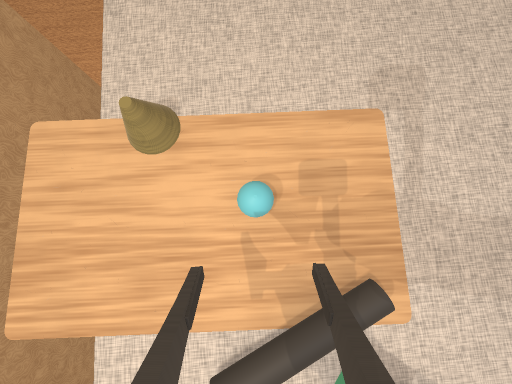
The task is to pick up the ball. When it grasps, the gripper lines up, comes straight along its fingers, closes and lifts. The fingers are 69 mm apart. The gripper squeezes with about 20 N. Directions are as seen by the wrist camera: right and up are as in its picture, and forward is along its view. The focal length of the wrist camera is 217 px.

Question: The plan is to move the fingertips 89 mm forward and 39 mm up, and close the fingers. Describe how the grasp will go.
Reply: It's held firmly, and lifts cleanly.

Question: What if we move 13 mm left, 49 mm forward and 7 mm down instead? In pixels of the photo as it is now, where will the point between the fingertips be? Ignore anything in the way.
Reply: (242, 257)

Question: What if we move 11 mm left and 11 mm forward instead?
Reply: (242, 263)

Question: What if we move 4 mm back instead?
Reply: (258, 272)

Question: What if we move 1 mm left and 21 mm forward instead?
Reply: (256, 259)

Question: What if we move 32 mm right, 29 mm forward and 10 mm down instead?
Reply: (298, 269)

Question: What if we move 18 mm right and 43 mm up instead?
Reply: (286, 202)

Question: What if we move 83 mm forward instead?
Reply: (257, 240)

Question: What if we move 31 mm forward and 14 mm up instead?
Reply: (257, 237)
